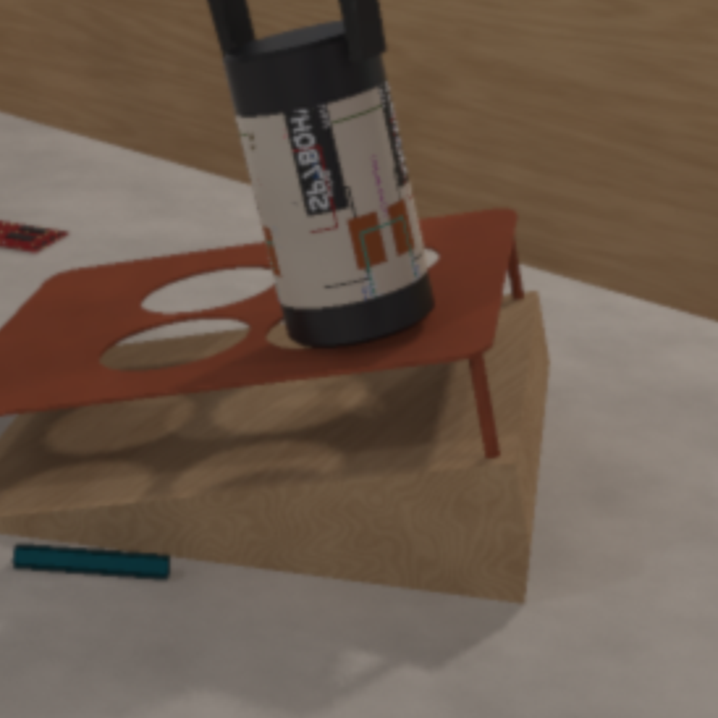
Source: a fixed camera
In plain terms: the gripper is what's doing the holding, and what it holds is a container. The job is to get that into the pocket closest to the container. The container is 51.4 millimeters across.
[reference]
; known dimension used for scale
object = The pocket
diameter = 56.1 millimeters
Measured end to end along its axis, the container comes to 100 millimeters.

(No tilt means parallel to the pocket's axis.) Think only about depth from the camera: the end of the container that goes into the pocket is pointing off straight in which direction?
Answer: Toward the camera
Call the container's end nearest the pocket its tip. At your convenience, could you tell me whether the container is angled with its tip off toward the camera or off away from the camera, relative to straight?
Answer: Toward
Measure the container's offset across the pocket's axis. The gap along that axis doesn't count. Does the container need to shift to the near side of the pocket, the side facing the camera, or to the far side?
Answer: far
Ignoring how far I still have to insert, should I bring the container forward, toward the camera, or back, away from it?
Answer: I should bring it back.
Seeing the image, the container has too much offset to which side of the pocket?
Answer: The right
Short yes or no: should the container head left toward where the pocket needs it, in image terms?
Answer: Yes
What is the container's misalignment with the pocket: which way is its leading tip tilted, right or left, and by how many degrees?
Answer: Right, 1.8 degrees
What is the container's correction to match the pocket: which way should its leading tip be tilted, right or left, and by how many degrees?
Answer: Left, 1.8 degrees
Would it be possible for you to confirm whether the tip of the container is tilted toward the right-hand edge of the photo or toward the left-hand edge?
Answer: It is tilted toward the right-hand edge.
